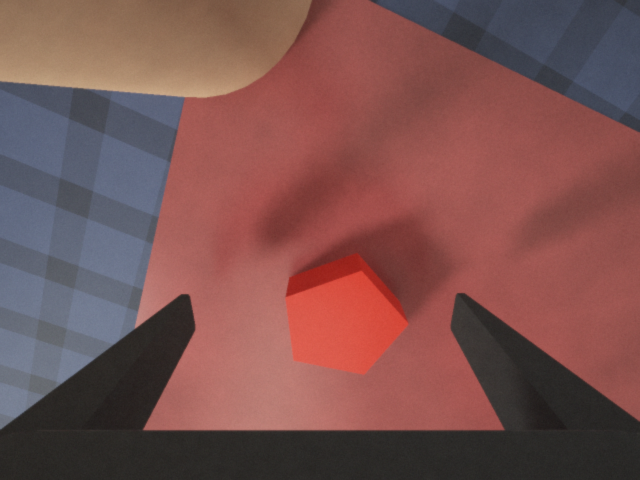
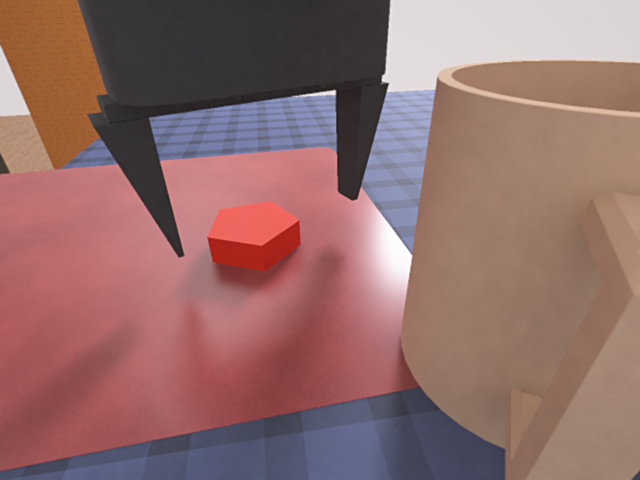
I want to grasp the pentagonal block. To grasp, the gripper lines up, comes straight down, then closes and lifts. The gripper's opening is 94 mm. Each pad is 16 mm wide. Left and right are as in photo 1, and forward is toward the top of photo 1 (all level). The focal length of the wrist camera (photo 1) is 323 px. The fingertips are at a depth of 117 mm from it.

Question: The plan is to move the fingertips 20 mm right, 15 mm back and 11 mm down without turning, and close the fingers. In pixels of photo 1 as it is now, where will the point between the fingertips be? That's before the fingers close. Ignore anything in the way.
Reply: [371, 326]

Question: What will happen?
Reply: It's held firmly, and lifts cleanly.
